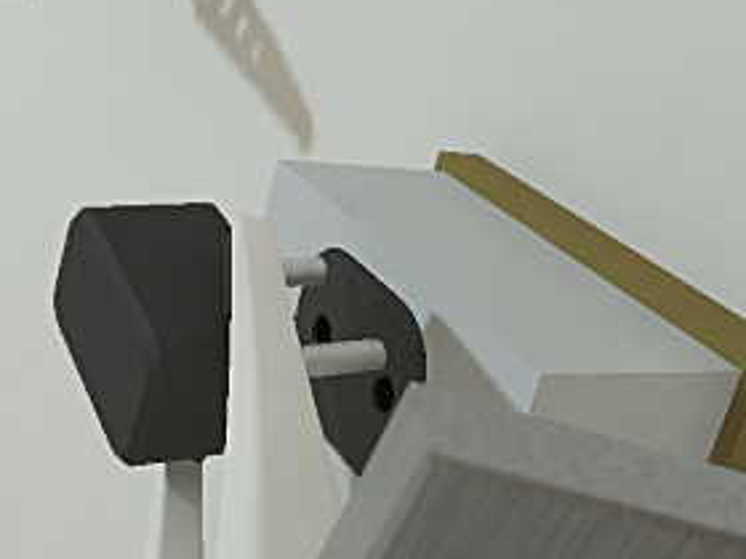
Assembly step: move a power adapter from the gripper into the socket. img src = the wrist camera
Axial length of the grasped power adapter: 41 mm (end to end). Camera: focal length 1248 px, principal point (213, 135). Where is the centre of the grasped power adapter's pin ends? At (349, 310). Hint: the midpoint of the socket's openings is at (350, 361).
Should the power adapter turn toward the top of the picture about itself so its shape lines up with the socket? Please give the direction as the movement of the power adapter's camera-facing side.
yes
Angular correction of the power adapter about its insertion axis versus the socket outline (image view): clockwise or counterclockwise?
counterclockwise
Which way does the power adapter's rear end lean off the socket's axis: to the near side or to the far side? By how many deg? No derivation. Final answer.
1° to the far side
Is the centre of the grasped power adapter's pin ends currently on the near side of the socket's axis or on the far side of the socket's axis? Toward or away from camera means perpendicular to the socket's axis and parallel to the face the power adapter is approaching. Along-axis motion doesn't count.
near side
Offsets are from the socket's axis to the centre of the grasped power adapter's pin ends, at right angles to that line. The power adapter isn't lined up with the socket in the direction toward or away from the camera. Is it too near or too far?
Too near
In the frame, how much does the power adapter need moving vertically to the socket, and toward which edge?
8 mm, toward the bottom edge
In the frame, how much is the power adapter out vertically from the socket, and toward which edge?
8 mm, toward the top edge
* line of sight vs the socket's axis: 57°
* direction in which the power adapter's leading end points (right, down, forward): [0.89, -0.01, 0.45]
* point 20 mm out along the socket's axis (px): (236, 362)
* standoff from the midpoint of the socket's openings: 4 mm
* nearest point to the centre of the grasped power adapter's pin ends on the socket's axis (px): (328, 361)
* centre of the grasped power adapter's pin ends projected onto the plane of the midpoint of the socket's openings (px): (372, 311)
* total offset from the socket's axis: 10 mm
